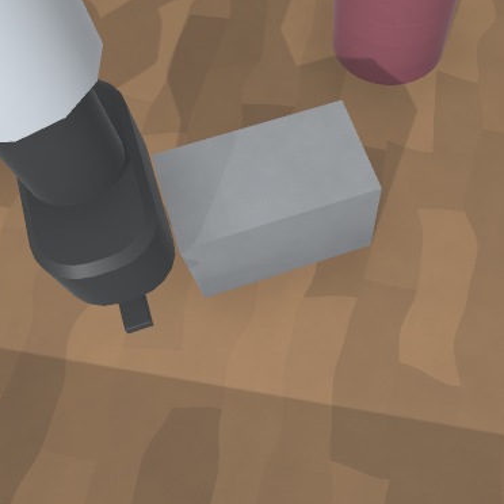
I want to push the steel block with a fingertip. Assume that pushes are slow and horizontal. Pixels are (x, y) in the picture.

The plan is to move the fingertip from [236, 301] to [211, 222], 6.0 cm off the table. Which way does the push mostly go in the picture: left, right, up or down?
up

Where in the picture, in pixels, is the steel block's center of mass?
[270, 203]

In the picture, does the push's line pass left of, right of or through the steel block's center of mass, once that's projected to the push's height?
Left of it

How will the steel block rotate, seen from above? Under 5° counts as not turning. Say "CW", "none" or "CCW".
CW
